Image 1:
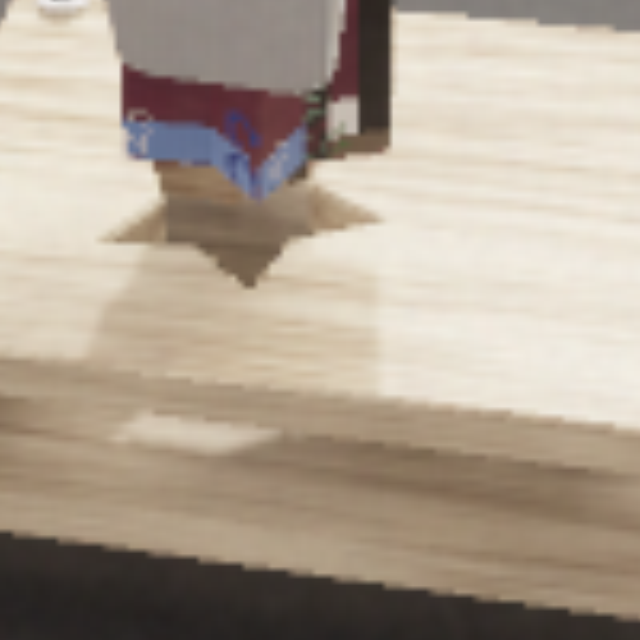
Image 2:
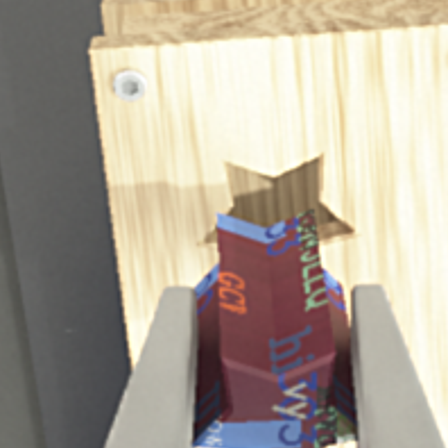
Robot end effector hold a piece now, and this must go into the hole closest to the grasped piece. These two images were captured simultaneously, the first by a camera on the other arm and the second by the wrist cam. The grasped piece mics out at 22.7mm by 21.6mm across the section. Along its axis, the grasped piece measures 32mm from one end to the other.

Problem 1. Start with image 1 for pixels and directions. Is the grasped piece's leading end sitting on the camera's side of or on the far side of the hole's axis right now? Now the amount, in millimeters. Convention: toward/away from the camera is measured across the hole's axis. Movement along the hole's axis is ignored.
Camera's side, 2.3 mm
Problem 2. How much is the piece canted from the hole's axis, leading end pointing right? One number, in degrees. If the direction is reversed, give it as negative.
-1
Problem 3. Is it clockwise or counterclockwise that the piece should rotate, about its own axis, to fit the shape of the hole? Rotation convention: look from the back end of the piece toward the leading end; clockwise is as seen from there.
Counterclockwise
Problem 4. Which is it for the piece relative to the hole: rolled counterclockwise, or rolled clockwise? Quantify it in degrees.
Clockwise, 4°
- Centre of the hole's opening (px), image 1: (238, 204)
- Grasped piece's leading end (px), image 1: (256, 137)
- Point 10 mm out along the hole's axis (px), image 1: (236, 108)
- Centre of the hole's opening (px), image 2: (276, 217)
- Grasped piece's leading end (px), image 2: (265, 264)
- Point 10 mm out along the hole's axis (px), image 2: (277, 257)
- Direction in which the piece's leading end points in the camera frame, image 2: [-0.05, -0.33, 0.94]
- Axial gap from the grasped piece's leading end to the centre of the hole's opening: 8.5 mm
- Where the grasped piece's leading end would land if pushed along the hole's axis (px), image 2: (265, 230)
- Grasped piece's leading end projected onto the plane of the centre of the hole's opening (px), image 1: (257, 218)
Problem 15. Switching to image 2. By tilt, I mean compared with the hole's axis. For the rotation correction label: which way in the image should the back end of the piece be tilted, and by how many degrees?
Left, 3°
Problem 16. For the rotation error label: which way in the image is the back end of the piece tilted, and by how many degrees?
Right, 3°
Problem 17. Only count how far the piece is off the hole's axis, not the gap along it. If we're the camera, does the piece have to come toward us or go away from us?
toward us
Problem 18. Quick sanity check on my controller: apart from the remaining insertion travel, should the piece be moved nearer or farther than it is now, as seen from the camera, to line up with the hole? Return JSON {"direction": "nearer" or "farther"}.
{"direction": "nearer"}
